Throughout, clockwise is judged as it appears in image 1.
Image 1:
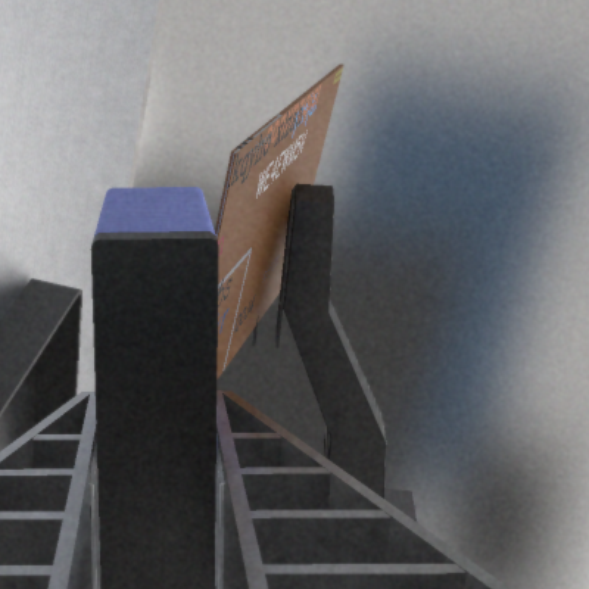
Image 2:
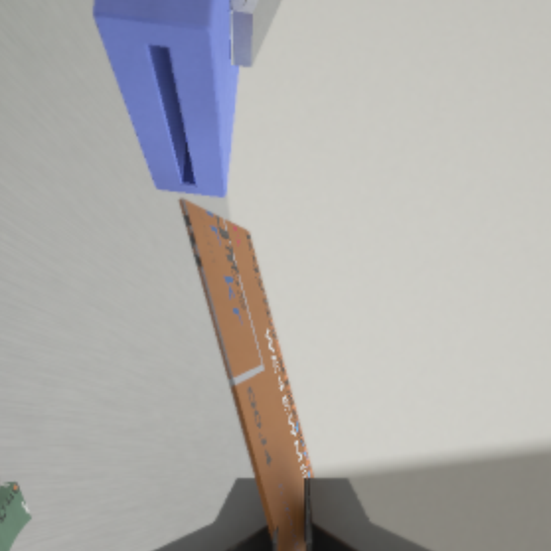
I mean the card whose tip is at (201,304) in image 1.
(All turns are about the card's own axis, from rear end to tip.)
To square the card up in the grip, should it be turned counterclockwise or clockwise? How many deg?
counterclockwise, 8°
